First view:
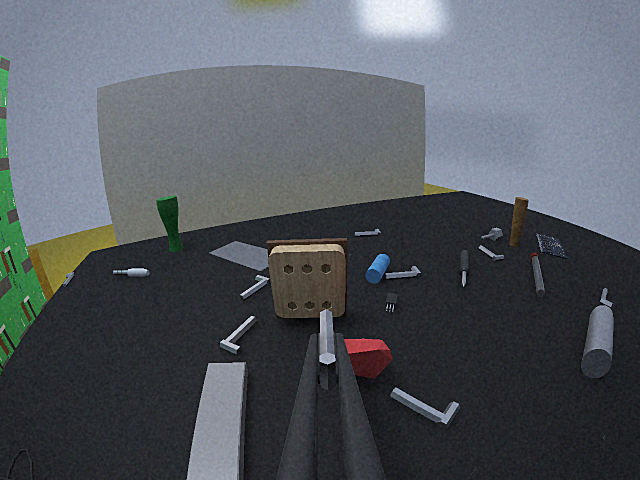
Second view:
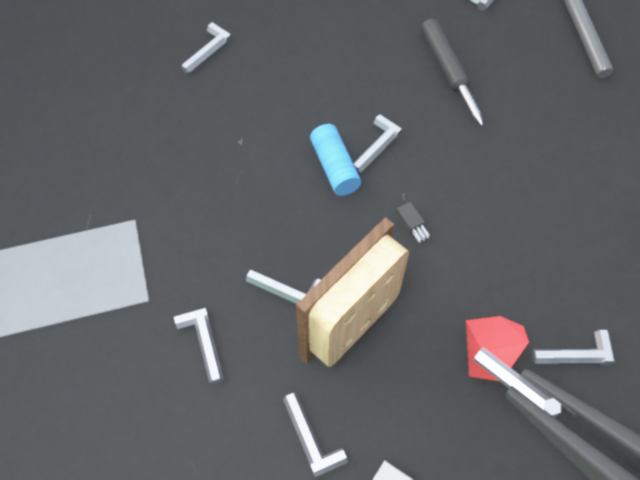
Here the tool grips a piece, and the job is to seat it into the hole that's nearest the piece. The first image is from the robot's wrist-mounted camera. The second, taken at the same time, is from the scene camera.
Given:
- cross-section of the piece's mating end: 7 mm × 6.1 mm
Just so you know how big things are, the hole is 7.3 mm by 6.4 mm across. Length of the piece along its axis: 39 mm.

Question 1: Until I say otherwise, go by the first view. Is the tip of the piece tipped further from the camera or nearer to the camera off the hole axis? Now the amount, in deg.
Further, 3°
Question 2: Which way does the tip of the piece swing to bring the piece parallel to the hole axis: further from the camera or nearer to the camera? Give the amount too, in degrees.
Nearer, 3°
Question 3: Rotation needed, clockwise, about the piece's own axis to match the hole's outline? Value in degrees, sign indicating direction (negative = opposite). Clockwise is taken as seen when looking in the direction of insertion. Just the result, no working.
0
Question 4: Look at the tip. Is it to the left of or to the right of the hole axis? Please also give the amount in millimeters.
Left, 0.6 mm
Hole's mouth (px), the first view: (325, 268)
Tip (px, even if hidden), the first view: (326, 314)
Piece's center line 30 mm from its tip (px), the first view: (327, 355)
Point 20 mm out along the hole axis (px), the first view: (326, 284)
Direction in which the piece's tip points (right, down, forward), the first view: [0.00, -0.31, 0.95]
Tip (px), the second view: (477, 353)
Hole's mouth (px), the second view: (388, 279)
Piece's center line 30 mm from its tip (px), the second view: (539, 400)
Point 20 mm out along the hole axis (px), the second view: (423, 307)
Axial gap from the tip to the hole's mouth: 49.5 mm
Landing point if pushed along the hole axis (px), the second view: (387, 280)
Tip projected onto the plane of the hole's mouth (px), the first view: (325, 269)
